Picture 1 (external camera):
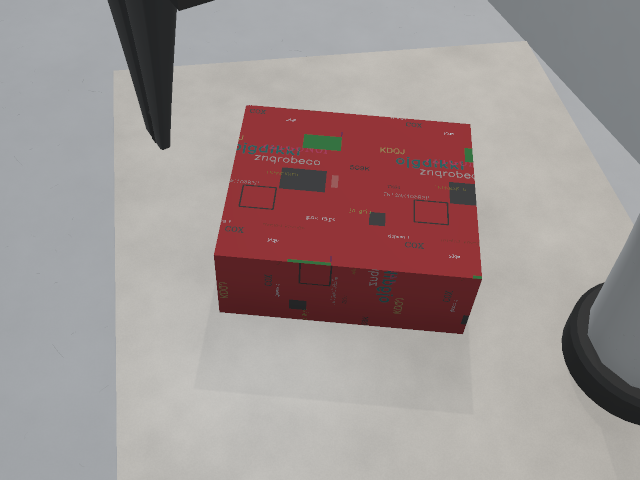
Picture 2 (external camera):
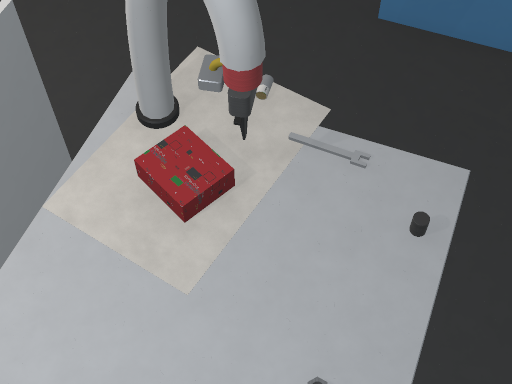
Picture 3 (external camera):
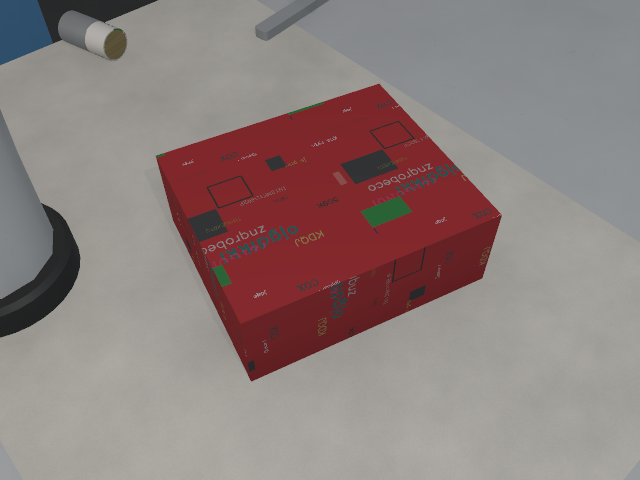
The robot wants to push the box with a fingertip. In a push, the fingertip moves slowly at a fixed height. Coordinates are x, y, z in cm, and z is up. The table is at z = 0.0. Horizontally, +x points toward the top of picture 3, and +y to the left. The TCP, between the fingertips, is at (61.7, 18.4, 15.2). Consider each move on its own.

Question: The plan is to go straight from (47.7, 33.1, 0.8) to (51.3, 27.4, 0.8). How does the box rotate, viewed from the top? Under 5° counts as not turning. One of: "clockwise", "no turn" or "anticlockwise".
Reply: clockwise

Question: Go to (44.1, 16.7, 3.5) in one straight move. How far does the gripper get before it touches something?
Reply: About 17.8 cm

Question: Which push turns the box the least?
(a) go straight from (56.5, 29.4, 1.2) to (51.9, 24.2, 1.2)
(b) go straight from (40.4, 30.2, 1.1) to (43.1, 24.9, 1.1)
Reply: (a)
